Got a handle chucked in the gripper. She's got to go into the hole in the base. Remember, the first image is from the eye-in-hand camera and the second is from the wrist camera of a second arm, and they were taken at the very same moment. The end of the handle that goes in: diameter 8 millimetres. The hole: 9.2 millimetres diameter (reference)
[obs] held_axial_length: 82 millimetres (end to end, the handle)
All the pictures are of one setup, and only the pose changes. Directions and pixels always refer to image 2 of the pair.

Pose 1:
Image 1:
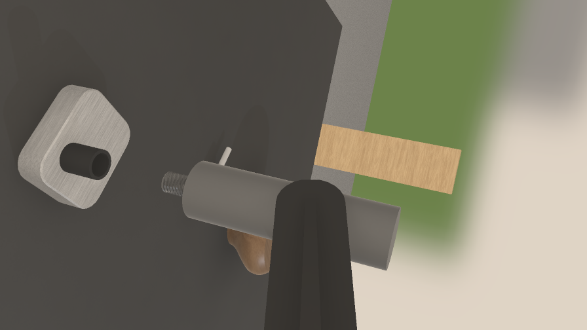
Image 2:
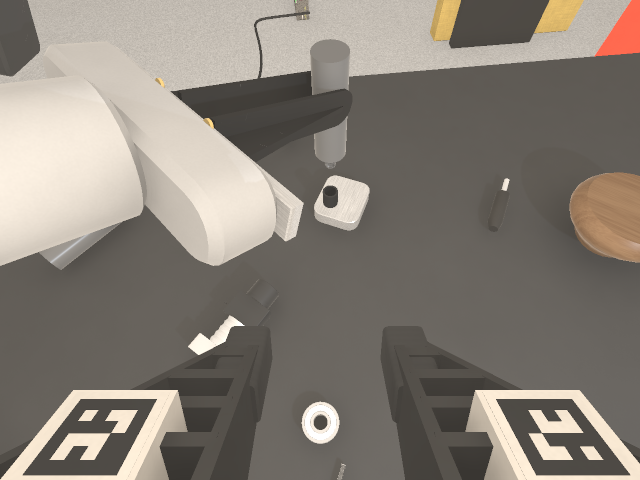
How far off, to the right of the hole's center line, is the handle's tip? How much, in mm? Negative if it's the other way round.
0
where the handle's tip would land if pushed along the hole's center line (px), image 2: [330, 191]

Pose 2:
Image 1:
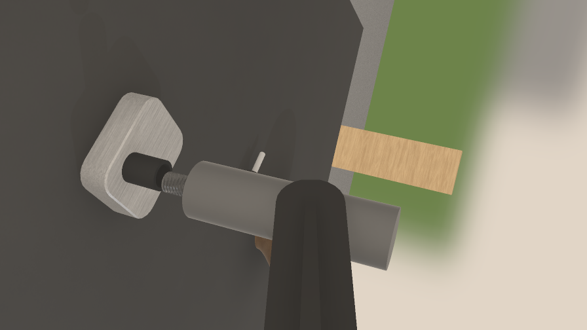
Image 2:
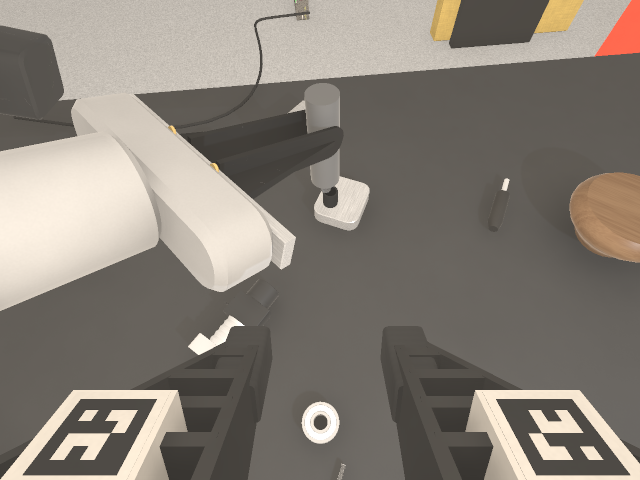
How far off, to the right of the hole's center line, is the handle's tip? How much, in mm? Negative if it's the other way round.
-4
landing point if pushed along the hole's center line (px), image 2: [325, 192]

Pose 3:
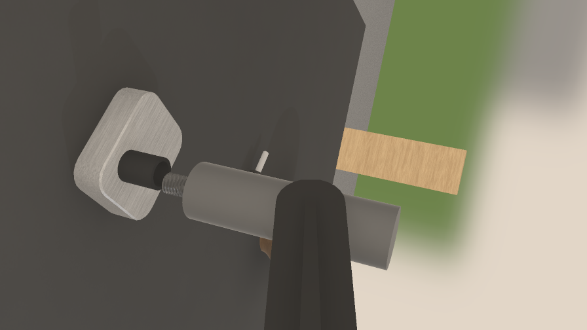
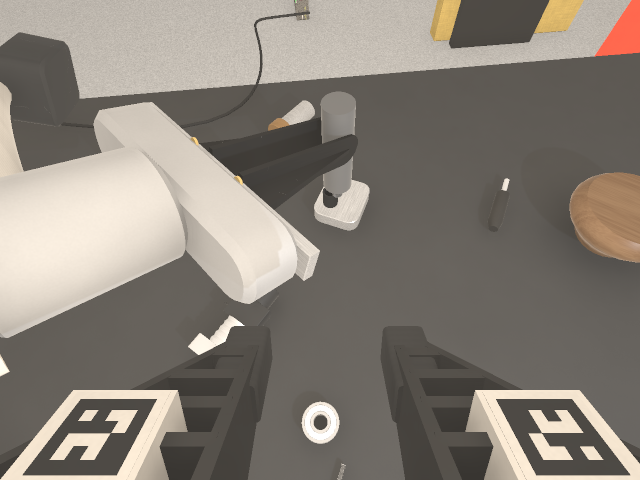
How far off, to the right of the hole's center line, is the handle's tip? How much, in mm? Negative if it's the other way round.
5
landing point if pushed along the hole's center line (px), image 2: [337, 194]

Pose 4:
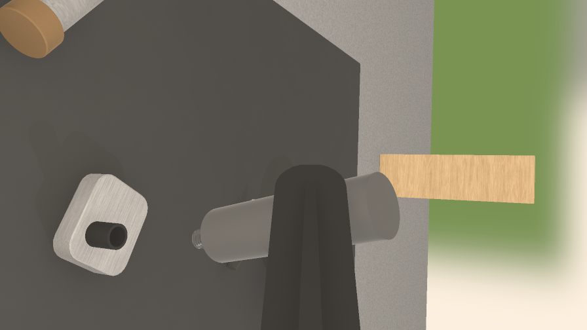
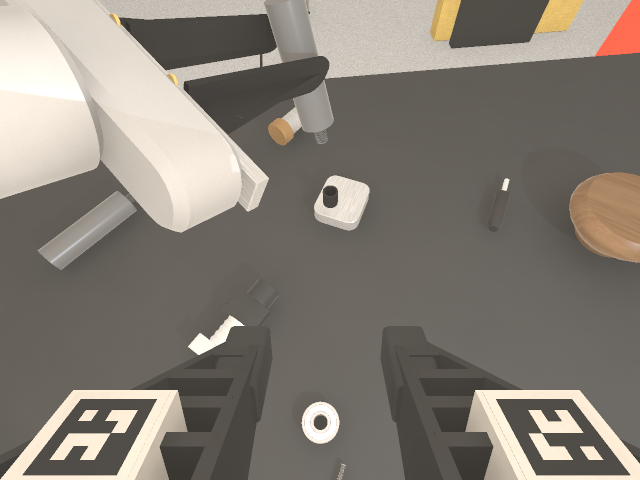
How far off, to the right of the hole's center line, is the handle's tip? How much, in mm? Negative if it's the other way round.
-5
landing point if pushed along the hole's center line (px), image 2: [323, 188]

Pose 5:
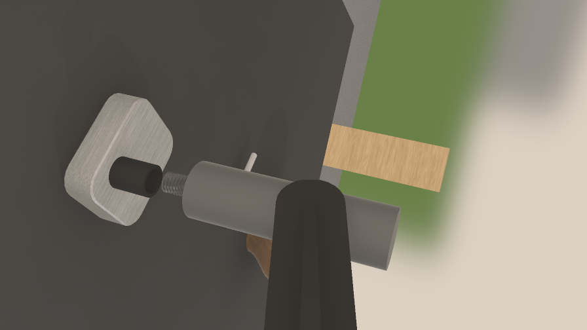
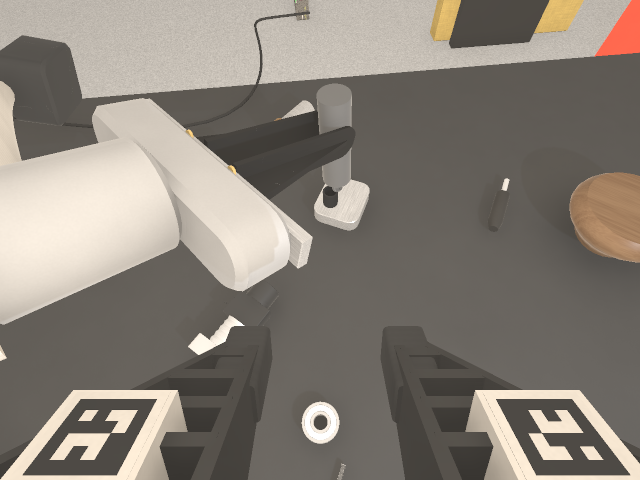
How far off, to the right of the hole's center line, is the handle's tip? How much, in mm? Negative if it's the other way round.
5
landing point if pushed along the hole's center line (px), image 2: [337, 190]

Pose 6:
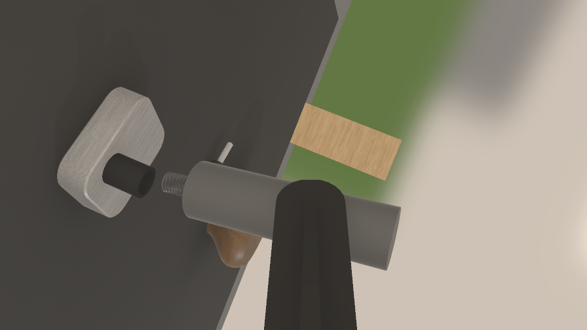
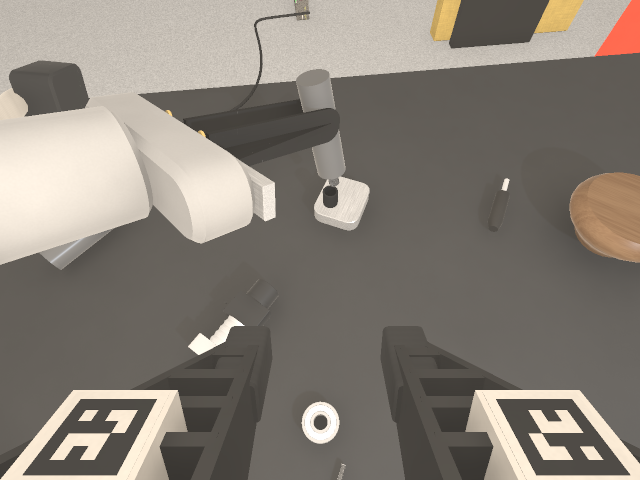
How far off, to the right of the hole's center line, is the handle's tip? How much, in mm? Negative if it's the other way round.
3
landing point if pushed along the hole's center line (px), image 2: [334, 188]
